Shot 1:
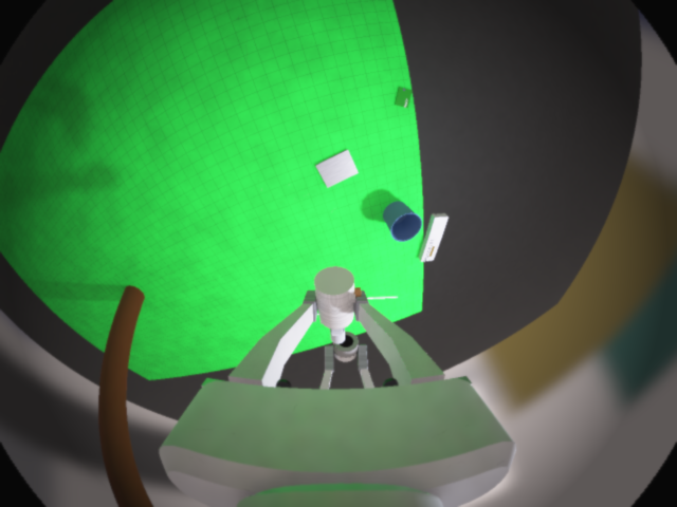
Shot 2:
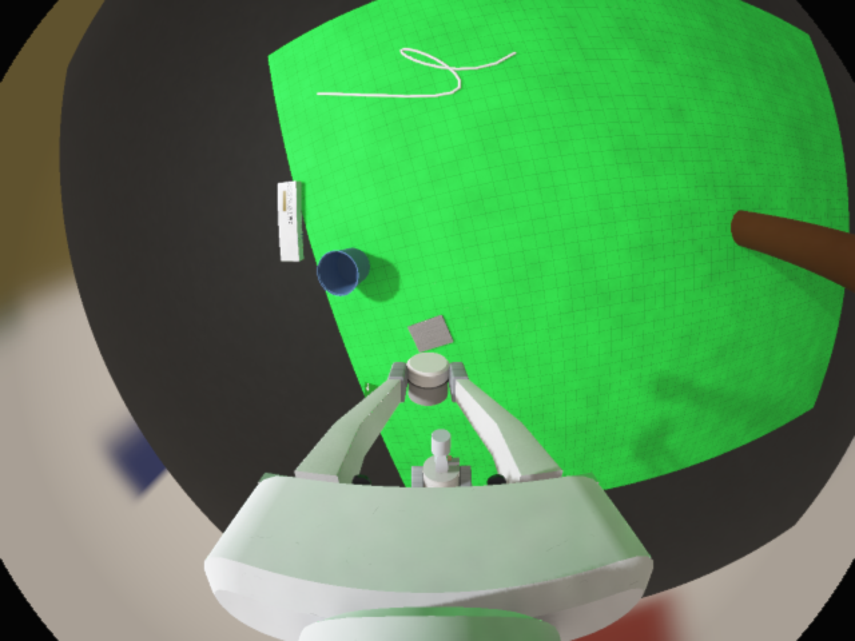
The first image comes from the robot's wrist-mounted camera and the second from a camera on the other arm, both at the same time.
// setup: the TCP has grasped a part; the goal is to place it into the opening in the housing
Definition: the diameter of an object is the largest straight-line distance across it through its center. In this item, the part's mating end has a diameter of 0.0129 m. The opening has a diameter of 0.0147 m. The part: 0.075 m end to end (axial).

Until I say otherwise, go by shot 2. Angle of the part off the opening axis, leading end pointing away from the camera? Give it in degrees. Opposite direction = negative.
1
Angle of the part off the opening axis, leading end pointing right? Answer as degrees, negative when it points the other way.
-2
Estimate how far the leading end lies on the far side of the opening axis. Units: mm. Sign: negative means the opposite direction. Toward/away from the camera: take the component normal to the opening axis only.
-12
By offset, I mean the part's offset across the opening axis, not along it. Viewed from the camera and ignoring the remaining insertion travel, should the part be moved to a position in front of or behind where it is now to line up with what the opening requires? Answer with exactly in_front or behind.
behind
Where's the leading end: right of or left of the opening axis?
right
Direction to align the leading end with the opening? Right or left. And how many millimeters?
9 mm left
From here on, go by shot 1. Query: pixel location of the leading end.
[337, 337]
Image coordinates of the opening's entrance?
[345, 341]
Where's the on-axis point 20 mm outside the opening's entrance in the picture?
[346, 330]
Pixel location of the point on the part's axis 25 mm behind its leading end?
[336, 322]
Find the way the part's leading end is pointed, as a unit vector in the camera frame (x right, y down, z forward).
[0.03, 0.78, 0.63]
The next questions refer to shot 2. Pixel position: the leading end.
[440, 435]
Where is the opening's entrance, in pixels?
[428, 393]
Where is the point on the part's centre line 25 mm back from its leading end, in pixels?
[441, 459]
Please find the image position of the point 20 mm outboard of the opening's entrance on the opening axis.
[427, 415]
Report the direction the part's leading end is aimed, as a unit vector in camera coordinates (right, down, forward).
[-0.03, -0.91, -0.41]
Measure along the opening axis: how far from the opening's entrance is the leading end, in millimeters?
26 mm
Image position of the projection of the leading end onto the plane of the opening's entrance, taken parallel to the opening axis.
[442, 406]
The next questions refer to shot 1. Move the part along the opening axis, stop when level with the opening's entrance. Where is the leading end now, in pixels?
[337, 351]
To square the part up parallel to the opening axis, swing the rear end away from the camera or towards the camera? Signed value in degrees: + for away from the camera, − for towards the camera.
1
